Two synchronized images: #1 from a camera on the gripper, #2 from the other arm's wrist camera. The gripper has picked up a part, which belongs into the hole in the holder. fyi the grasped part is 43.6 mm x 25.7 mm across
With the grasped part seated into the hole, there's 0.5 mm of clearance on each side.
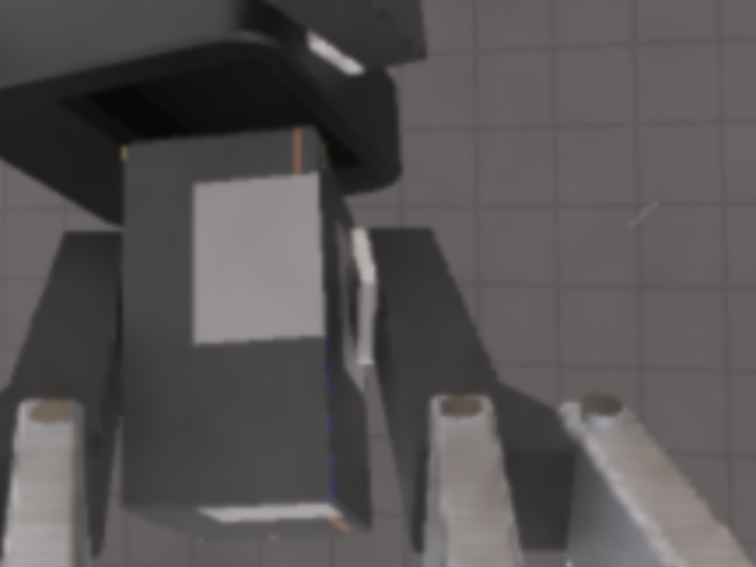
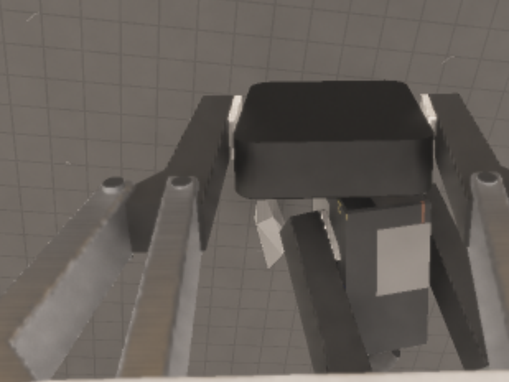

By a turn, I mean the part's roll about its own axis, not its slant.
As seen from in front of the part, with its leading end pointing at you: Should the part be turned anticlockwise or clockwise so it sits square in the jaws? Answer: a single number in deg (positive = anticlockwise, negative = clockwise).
12
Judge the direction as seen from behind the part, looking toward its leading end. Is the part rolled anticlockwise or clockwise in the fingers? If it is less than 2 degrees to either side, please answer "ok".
anticlockwise
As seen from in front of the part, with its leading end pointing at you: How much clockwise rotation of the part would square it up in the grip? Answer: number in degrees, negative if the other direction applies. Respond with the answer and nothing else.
-12
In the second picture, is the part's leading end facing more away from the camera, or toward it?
toward
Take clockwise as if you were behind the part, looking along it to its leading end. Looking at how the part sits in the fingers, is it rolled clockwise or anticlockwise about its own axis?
anticlockwise
